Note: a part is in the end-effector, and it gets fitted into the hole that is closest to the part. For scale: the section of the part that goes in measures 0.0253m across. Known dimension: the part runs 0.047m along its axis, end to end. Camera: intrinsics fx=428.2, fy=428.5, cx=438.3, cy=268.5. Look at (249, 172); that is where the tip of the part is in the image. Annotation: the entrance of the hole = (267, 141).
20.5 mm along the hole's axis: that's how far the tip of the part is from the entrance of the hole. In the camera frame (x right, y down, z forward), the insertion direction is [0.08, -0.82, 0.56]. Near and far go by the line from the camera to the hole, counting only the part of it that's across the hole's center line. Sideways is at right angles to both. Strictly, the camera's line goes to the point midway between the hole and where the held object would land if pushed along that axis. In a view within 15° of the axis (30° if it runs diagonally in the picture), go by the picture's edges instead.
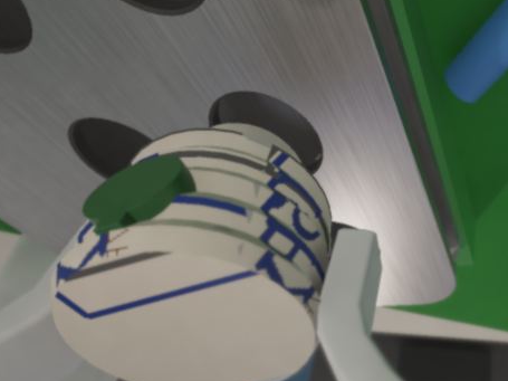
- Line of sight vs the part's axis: 35 degrees
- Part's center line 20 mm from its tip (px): (231, 227)
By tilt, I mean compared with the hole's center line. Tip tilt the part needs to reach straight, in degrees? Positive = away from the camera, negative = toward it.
-16°
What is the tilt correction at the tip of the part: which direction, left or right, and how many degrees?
Right, 4°
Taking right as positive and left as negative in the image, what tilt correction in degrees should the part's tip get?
4°
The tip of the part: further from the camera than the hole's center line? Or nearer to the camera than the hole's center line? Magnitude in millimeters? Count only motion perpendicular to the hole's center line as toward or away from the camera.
9.3 mm nearer
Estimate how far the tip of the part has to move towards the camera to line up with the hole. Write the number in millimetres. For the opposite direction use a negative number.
-9.3
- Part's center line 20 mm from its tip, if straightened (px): (216, 240)
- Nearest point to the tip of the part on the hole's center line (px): (241, 195)
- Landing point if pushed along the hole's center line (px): (275, 117)
